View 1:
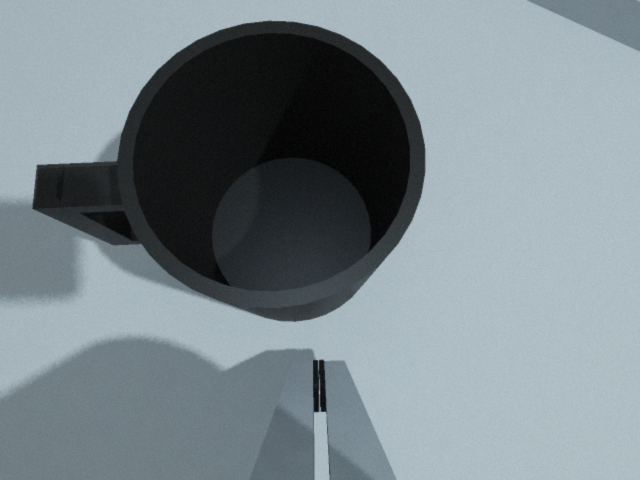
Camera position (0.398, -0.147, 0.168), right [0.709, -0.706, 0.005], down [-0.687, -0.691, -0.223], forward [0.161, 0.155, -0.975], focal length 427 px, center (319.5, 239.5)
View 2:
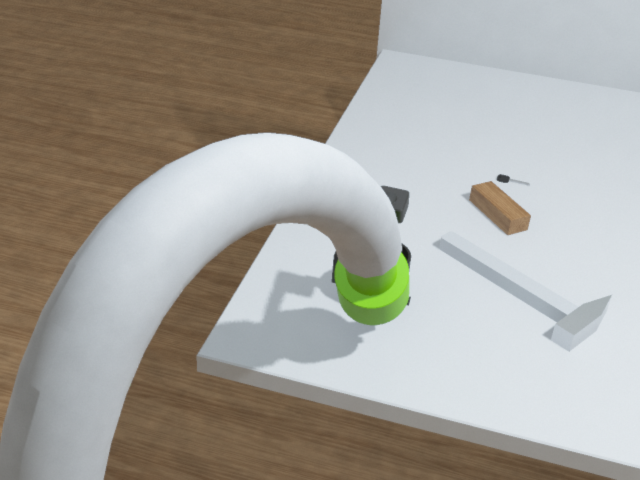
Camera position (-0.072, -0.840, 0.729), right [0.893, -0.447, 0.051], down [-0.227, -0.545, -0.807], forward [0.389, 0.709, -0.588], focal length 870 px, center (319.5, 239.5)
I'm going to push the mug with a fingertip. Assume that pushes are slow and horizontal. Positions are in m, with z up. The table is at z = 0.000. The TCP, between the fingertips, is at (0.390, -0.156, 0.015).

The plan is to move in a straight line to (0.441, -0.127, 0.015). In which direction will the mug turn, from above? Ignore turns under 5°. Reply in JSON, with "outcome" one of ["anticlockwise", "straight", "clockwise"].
{"outcome": "anticlockwise"}
